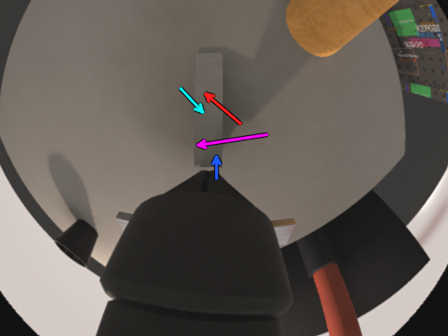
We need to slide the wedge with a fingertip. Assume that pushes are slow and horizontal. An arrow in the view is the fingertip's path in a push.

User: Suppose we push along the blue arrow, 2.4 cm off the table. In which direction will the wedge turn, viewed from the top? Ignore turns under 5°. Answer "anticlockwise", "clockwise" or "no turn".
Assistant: no turn
